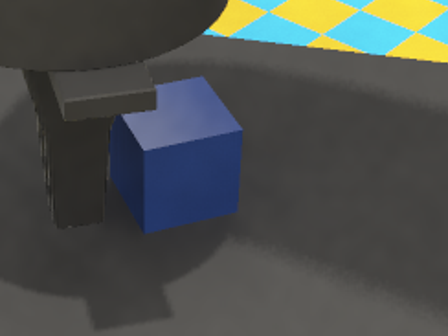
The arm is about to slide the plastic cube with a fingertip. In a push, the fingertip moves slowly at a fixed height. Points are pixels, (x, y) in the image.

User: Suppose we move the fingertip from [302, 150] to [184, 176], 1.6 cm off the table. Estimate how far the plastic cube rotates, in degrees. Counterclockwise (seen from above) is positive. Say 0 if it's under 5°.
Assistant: -43
